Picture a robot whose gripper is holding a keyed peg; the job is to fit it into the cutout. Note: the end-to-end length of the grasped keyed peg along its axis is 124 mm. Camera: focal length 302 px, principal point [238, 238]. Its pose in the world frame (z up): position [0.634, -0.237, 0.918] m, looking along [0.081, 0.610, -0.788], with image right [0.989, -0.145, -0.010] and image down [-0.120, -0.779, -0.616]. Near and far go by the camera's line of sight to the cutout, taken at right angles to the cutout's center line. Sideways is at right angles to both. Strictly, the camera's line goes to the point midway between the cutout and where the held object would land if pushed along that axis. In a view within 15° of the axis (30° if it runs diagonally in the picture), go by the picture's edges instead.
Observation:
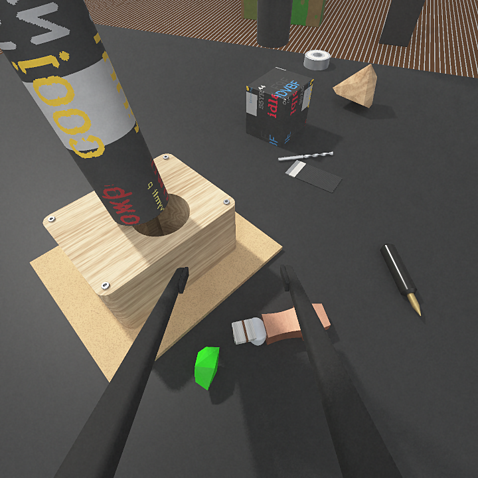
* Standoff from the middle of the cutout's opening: 3.9 mm

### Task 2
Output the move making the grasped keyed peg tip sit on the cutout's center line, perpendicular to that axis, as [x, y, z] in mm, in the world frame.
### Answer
[10.8, -4.2, 0.0]

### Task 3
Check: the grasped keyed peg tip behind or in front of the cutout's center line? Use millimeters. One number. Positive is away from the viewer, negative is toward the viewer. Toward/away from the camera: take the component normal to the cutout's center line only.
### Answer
6.9

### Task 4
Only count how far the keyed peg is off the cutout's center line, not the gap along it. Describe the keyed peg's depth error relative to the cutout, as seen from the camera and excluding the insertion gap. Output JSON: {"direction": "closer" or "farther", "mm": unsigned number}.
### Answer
{"direction": "farther", "mm": 6.9}

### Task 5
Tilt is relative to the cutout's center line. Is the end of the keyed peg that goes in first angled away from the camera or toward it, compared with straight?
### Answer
toward

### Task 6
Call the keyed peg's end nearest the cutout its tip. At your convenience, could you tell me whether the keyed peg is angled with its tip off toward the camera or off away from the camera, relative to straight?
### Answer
Toward

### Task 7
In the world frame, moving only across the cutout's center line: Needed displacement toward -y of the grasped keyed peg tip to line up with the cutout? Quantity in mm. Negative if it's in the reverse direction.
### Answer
4.2

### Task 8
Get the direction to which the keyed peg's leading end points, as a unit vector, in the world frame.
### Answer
[0.14, -0.10, -0.99]
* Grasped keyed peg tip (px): [141, 206]

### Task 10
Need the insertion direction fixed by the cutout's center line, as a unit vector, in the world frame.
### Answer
[0.00, 0.00, -1.00]
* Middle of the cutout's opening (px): [160, 213]

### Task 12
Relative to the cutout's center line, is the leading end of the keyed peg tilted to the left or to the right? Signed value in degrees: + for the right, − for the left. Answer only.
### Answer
6

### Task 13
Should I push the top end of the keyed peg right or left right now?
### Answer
Right
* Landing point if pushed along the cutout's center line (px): [142, 210]
